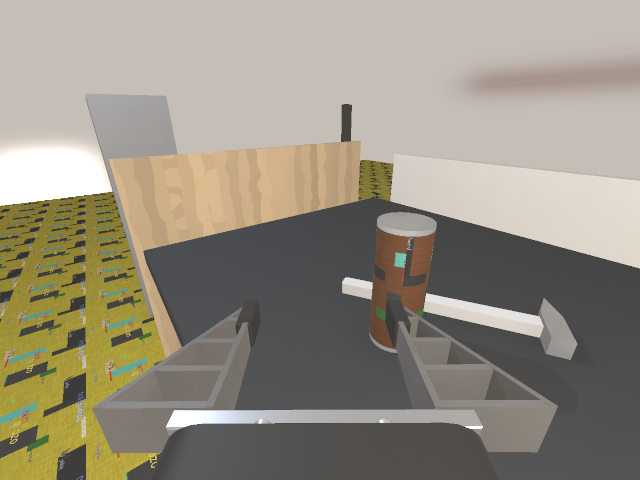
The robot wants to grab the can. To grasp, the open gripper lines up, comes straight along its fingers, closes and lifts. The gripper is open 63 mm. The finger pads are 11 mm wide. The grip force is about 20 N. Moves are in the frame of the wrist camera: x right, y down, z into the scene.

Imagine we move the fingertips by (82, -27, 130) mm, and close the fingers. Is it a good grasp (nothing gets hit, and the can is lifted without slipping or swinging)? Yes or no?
Yes

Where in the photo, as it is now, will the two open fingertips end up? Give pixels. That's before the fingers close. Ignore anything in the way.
(374, 249) and (440, 248)

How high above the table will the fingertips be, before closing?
107 mm

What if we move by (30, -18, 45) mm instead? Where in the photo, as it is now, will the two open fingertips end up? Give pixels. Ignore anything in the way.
(319, 267) and (416, 267)

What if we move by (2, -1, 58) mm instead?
(280, 290) and (370, 289)

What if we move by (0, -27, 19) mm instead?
(266, 256) and (378, 255)

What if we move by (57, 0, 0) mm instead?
(373, 311) and (500, 310)

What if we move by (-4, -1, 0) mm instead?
(251, 310) and (377, 309)

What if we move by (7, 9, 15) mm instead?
(277, 320) and (391, 319)

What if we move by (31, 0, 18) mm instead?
(322, 304) and (434, 303)

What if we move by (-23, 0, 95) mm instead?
(256, 283) and (332, 282)
